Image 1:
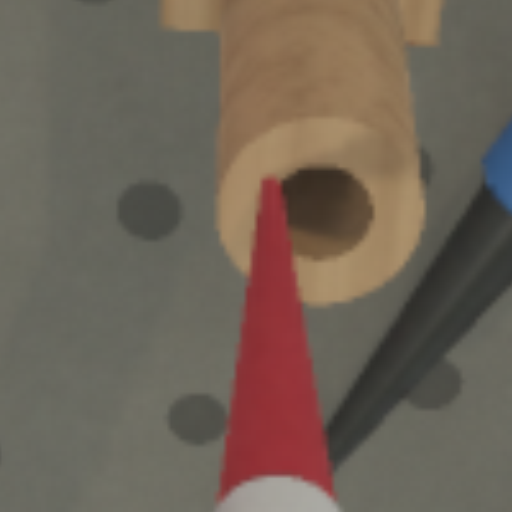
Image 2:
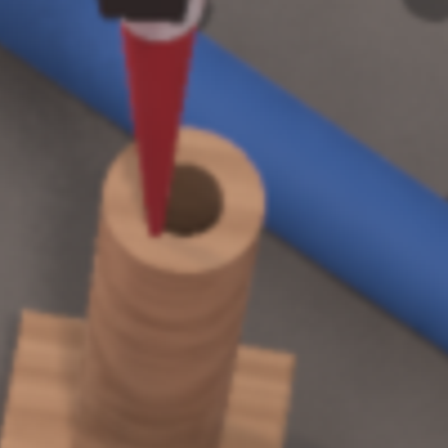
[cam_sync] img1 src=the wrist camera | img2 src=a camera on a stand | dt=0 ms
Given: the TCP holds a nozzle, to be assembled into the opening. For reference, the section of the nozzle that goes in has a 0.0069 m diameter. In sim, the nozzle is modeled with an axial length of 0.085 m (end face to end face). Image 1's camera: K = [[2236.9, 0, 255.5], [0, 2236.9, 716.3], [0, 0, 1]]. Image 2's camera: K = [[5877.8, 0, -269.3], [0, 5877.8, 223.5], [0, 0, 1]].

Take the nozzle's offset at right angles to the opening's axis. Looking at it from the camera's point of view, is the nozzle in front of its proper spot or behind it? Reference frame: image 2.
front

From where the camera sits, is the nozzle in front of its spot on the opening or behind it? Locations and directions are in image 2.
in front

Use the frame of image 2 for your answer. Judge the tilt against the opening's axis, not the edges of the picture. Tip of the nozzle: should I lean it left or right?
Left.

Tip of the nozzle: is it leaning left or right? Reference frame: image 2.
Right.

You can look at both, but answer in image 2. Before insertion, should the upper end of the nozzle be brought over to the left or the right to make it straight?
right

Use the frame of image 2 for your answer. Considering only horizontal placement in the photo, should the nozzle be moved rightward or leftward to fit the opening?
It should be moved rightward.

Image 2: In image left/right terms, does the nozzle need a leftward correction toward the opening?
No
